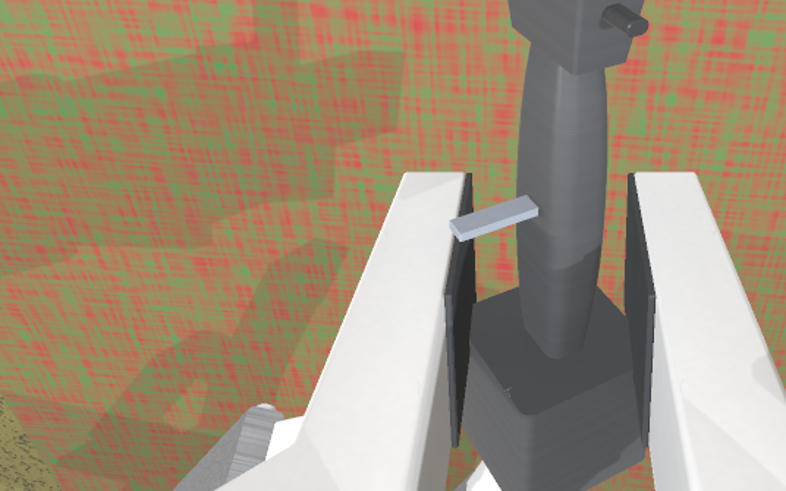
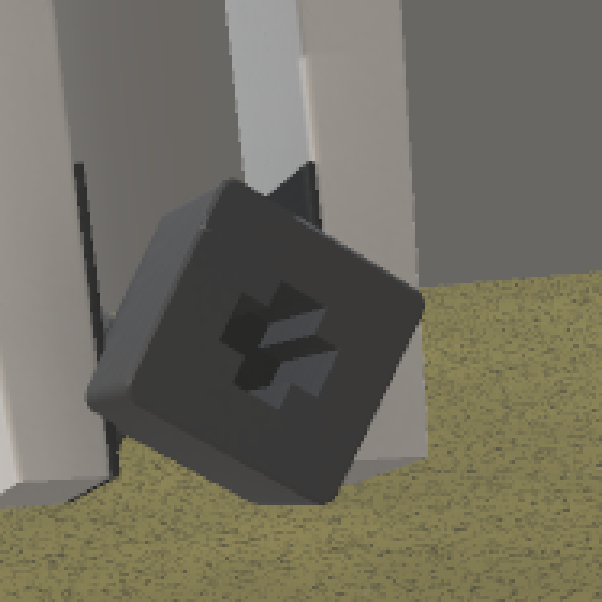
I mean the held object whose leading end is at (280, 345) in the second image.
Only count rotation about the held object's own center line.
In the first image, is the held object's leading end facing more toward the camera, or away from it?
away
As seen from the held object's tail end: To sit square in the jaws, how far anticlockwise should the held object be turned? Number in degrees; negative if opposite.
-31.1
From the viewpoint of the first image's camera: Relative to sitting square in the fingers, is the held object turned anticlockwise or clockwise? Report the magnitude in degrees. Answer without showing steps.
anticlockwise, 31.1°
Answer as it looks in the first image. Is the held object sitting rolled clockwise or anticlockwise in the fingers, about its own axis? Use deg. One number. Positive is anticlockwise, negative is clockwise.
31.1
